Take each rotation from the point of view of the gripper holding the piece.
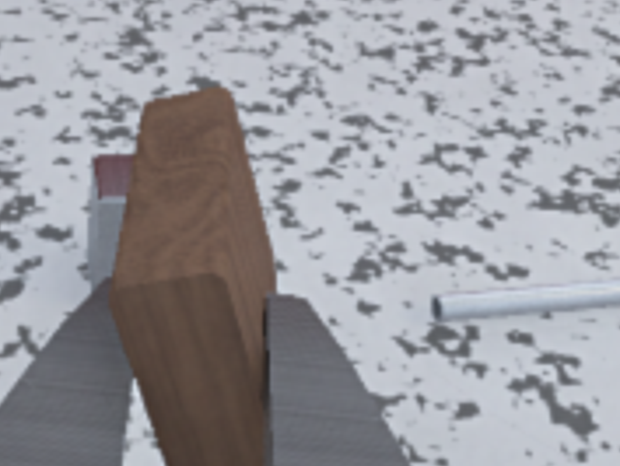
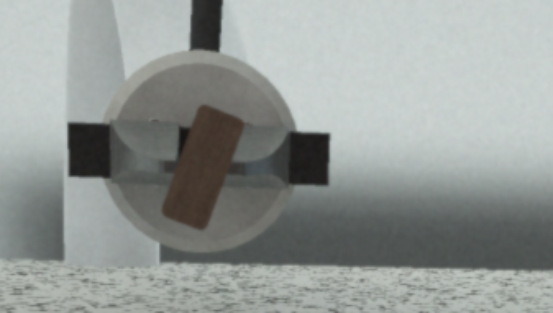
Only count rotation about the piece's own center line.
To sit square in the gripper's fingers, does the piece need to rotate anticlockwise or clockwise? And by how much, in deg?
clockwise, 19°

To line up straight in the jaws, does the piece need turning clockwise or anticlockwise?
clockwise
